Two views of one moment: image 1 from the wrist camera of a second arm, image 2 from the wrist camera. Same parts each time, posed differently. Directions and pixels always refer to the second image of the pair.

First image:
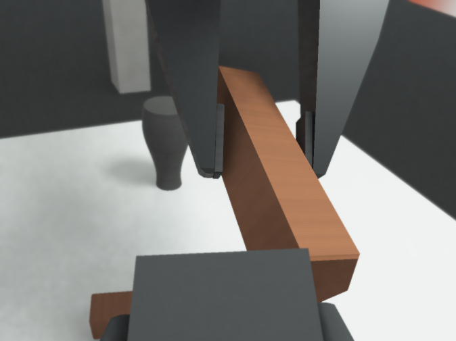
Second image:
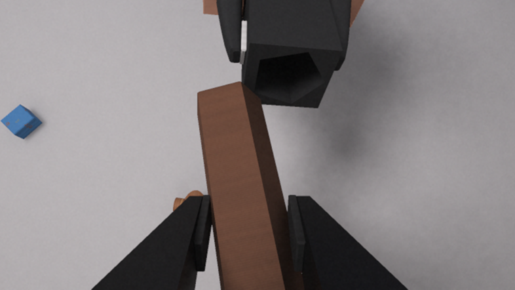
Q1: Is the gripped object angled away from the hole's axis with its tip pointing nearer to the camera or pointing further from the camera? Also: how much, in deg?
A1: Nearer, 11°
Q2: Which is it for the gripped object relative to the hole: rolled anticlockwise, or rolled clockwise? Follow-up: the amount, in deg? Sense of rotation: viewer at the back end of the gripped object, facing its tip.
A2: Clockwise, 1°
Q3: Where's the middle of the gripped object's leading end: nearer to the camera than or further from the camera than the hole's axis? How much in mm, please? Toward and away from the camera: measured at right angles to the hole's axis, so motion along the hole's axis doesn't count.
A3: Further, 7.0 mm
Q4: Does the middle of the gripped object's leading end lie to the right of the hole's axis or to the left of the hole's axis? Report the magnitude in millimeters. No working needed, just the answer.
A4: Left, 22.1 mm

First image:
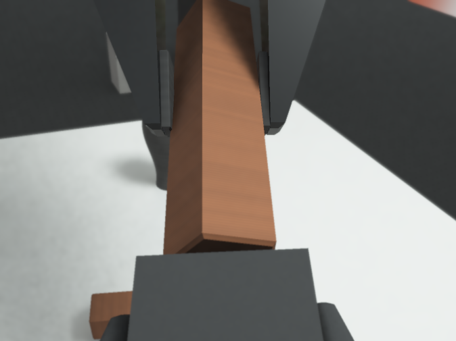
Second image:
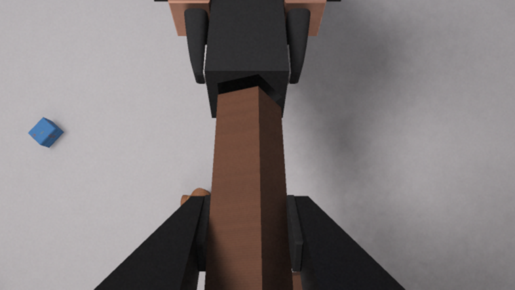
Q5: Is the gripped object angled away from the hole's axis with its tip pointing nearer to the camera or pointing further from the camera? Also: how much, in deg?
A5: 0°
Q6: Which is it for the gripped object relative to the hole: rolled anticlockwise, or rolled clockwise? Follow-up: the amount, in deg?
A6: 0°
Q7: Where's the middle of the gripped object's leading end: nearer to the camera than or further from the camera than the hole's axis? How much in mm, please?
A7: 0.0 mm
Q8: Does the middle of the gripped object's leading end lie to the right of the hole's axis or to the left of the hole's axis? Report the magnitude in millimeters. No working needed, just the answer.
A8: 0.0 mm

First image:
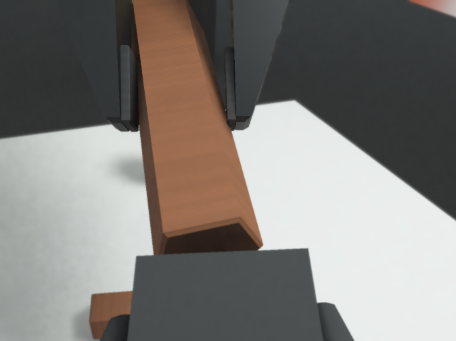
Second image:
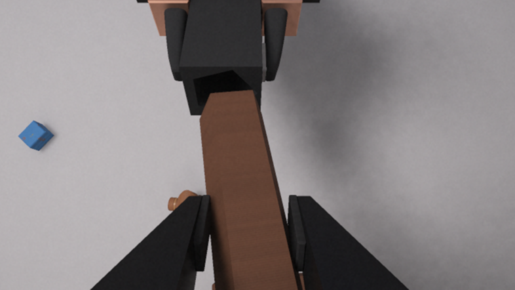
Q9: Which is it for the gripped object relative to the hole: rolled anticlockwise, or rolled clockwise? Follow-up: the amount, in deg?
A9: Clockwise, 22°
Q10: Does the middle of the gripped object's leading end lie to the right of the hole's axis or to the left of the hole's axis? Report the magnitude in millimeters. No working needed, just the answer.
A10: Right, 3.2 mm

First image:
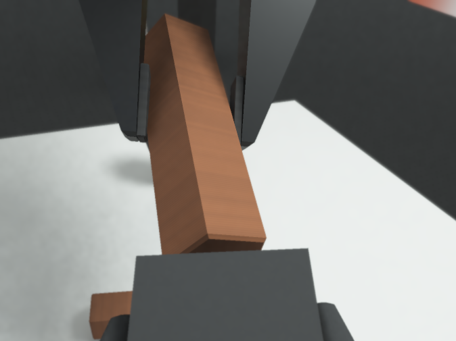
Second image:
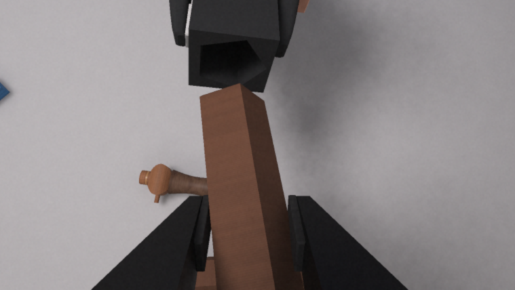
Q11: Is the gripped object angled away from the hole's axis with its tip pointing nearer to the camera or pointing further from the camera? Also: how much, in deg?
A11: Nearer, 1°
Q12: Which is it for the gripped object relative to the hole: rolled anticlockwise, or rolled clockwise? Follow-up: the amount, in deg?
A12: Anticlockwise, 9°
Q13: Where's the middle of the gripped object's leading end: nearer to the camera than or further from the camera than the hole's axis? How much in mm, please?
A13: Further, 9.9 mm
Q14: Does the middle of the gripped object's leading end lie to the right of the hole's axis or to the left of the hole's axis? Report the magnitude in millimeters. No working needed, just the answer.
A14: Right, 0.5 mm
